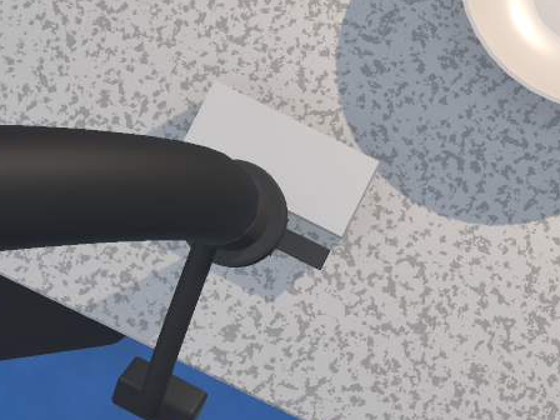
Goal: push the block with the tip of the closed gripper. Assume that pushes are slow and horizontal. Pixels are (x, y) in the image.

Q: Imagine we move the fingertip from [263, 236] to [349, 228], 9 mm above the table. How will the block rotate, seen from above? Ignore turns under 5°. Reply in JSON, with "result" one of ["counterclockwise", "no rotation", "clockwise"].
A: {"result": "counterclockwise"}
